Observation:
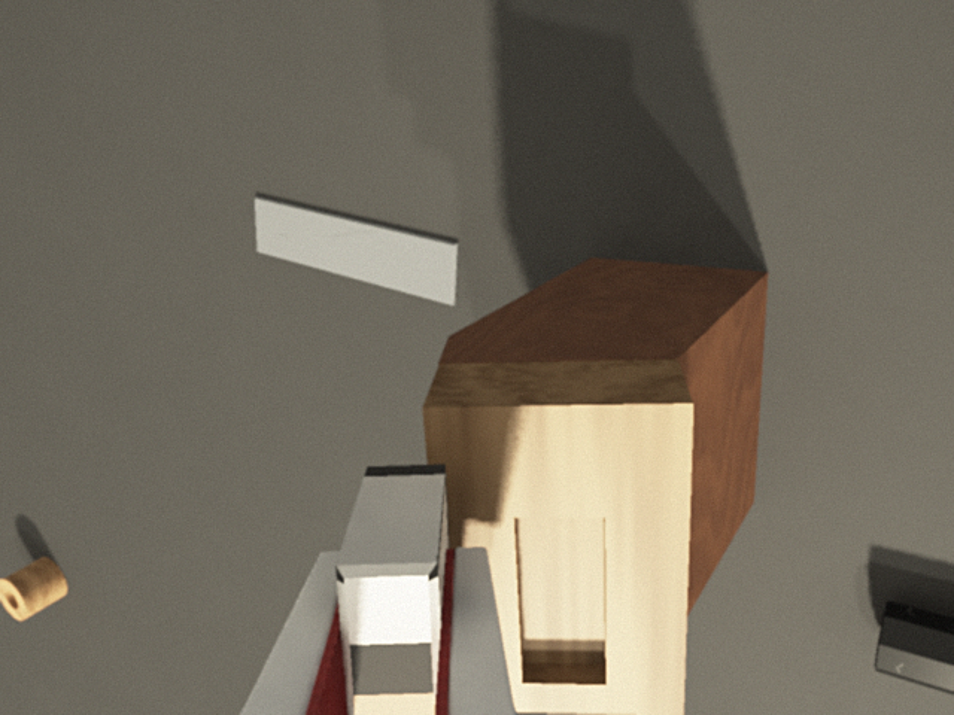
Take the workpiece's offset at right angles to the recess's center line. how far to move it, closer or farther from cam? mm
farther, 6.2 mm
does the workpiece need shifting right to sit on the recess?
yes
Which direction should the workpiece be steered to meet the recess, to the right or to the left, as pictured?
It should be steered to the right.
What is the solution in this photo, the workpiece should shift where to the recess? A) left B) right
B
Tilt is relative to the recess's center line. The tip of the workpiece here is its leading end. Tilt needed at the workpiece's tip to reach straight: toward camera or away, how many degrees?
Toward, 6°
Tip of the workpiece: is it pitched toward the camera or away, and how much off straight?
Away, 6°
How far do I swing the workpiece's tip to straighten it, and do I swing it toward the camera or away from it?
6°, toward the camera
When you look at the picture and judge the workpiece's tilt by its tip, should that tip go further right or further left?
The tip should go further right.
